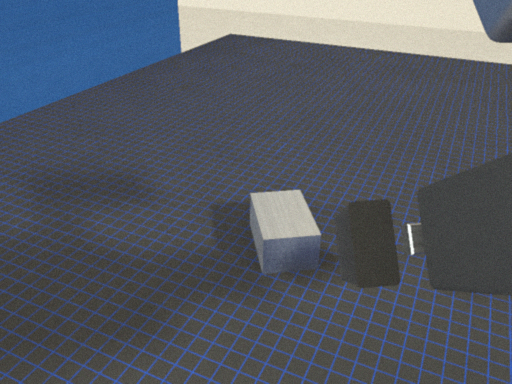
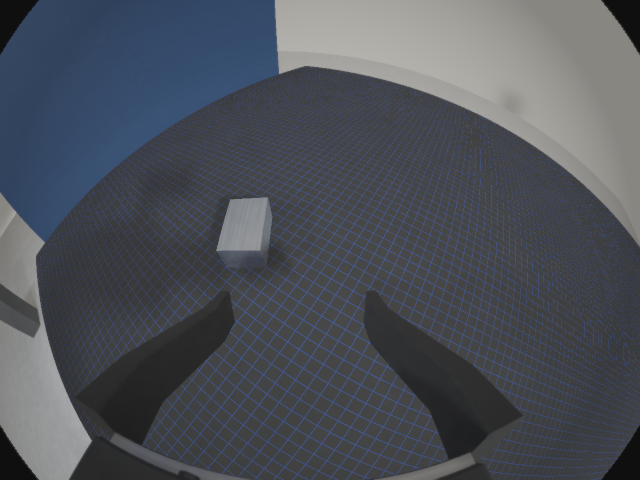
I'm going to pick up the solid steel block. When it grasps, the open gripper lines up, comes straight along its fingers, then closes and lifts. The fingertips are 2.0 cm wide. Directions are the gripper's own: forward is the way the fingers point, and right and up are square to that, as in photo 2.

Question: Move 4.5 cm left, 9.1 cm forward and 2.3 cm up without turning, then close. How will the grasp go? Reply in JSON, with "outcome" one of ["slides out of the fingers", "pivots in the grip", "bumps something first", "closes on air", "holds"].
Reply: {"outcome": "holds"}

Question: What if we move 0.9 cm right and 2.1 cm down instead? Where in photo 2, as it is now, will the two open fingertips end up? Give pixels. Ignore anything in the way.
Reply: [253, 337] and [377, 336]

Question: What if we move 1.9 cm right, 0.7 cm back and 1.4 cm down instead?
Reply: [266, 337] and [399, 333]

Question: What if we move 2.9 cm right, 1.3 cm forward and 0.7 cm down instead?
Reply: [287, 308] and [404, 304]

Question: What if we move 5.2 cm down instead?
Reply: [247, 372] and [357, 373]
